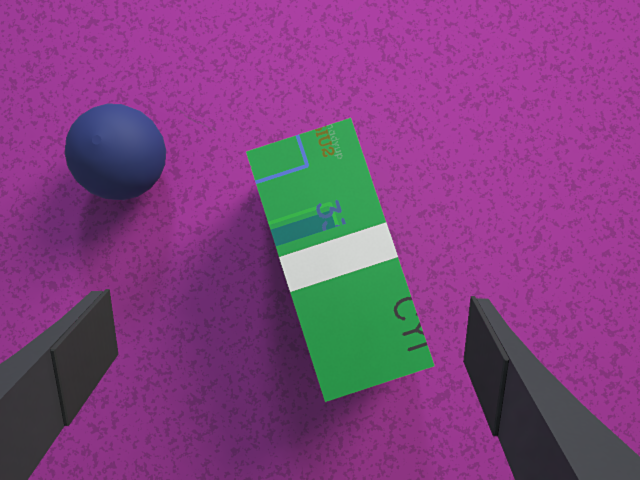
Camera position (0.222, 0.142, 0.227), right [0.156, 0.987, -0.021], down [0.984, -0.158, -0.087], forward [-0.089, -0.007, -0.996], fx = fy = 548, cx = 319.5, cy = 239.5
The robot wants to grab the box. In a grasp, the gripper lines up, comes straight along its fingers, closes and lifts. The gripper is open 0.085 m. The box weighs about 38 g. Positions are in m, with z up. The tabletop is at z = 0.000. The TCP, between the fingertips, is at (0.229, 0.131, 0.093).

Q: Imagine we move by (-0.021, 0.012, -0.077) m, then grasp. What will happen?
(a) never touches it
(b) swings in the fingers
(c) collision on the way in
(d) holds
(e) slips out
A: d

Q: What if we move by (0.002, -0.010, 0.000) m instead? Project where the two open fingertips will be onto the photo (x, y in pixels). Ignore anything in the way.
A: (74, 337) and (426, 344)

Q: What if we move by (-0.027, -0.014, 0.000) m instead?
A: (45, 223) and (390, 228)

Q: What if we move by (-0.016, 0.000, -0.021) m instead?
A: (136, 261) and (438, 266)

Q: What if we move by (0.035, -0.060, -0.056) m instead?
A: (16, 443) and (266, 449)

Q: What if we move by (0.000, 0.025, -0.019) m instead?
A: (229, 304) and (538, 310)

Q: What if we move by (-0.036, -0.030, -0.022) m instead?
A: (27, 208) and (320, 212)
